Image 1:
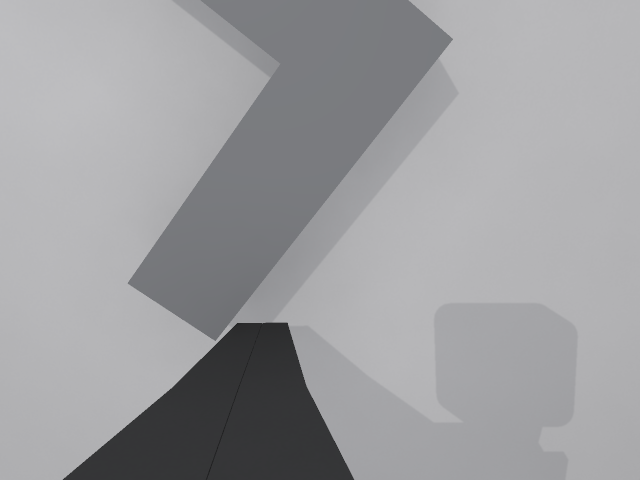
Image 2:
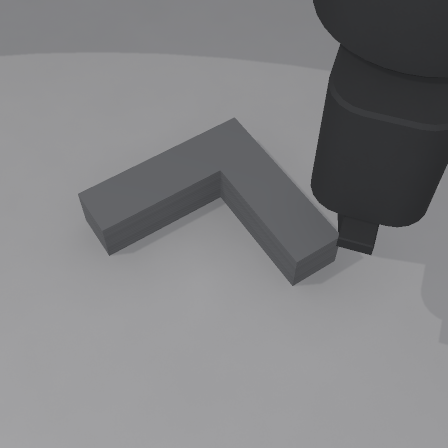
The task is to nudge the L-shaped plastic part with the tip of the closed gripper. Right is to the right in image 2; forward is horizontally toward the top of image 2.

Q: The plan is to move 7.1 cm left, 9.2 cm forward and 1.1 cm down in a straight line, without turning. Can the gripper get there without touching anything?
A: No
